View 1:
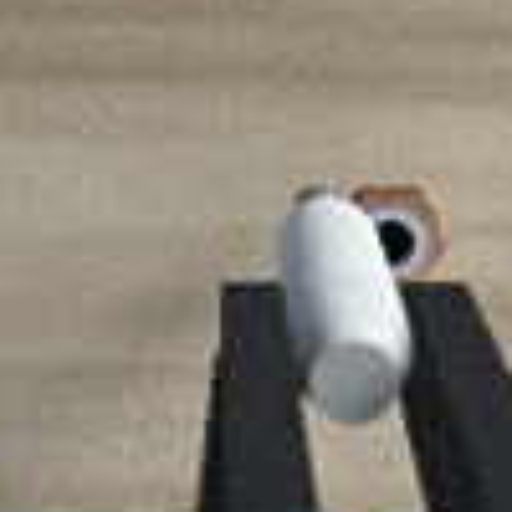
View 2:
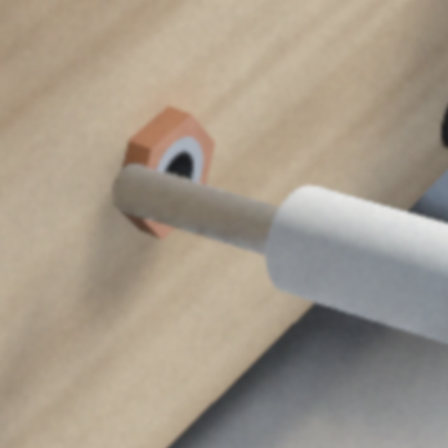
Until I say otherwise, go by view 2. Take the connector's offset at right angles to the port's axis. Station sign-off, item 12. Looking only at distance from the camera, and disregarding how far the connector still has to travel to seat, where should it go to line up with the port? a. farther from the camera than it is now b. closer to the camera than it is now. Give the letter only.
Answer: a
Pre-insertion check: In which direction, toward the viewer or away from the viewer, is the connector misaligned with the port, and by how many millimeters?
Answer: Toward the viewer, 8 mm
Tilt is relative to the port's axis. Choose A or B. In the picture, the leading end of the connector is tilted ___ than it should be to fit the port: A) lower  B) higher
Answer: A
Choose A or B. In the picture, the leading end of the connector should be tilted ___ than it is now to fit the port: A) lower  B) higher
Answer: B
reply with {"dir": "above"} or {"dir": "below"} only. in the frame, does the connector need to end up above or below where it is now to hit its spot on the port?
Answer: {"dir": "above"}
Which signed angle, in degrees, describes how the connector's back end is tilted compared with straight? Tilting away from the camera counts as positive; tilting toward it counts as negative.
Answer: -6°
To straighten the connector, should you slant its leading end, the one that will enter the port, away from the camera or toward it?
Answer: toward
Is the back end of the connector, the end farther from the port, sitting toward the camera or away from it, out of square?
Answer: Toward the camera
